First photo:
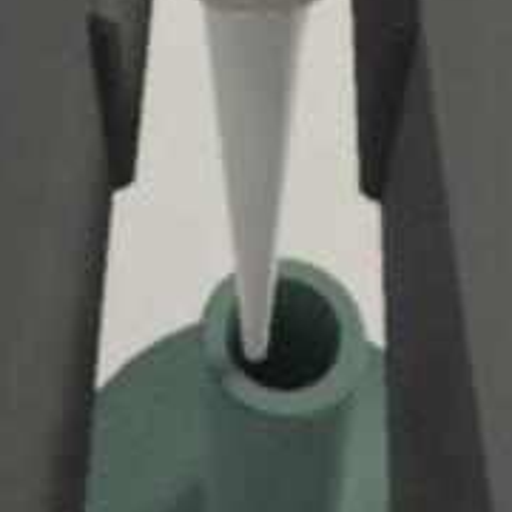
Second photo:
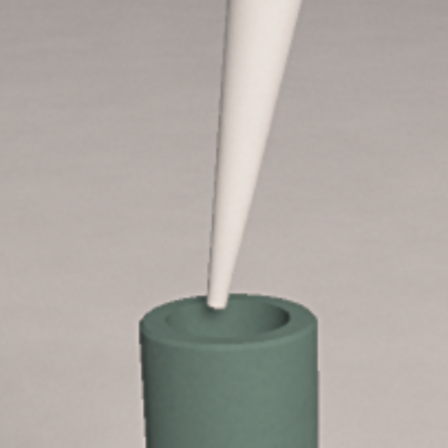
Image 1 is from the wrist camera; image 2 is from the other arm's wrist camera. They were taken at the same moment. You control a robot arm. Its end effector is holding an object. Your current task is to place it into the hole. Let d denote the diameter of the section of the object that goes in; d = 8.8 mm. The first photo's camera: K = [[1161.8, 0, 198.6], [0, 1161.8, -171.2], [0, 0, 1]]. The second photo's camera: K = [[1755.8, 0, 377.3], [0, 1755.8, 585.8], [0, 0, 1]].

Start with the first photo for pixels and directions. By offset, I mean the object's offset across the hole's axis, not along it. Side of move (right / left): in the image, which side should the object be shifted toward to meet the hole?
Right
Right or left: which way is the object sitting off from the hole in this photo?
left
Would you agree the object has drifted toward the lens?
Yes
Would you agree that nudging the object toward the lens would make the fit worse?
Yes
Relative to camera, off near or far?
Near
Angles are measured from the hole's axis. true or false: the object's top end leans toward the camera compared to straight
false
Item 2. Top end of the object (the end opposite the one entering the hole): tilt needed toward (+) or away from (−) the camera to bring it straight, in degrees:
11°
